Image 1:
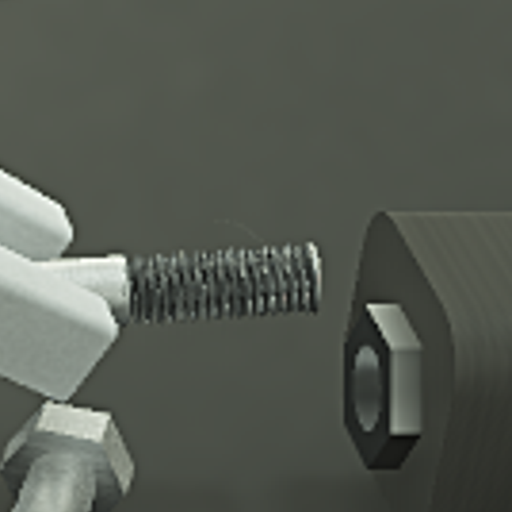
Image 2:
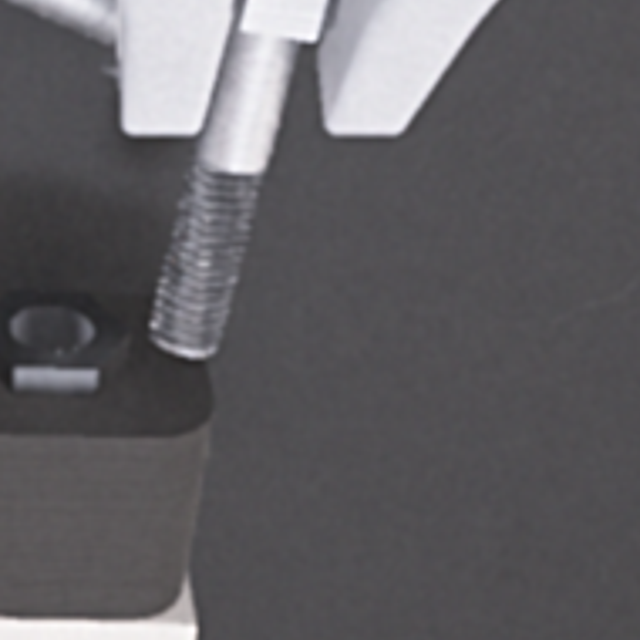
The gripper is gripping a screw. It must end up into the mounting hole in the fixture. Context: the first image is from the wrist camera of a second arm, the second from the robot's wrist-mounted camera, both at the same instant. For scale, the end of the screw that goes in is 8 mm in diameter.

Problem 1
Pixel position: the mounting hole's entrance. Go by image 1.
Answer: (367, 387)

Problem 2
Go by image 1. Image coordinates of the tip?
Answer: (315, 278)

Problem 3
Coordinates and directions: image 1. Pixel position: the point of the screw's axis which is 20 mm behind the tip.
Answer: (137, 290)

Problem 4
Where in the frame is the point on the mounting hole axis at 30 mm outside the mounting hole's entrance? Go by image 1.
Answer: (99, 392)

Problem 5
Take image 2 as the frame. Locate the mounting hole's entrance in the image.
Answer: (51, 328)

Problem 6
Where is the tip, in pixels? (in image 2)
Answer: (183, 339)

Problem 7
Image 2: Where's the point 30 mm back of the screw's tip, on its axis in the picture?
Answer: (250, 77)

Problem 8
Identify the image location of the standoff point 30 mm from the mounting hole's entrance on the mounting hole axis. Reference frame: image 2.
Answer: (74, 87)

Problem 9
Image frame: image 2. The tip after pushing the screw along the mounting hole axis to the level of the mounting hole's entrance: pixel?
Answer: (180, 360)

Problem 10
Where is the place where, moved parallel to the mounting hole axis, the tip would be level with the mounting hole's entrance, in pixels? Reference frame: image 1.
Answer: (339, 278)

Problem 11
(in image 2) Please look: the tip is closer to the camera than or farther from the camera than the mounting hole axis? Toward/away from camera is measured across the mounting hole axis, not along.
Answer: Closer

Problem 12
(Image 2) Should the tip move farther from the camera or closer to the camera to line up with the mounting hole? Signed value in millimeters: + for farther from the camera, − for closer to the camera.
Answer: 3.2

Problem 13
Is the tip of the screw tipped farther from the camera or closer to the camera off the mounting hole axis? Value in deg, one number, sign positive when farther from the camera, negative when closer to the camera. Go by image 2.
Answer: -9

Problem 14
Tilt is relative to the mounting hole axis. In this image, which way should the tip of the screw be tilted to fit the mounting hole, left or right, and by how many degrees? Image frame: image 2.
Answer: Right, 5 degrees

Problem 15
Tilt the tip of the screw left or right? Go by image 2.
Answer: Right

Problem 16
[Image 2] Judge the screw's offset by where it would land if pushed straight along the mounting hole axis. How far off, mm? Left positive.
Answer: -14.6 mm

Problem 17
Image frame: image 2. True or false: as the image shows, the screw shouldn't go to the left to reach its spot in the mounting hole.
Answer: False

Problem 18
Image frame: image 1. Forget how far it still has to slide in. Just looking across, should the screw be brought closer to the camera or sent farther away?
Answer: closer

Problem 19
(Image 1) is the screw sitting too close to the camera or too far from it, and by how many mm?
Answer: too far from the camera, 8.9 mm
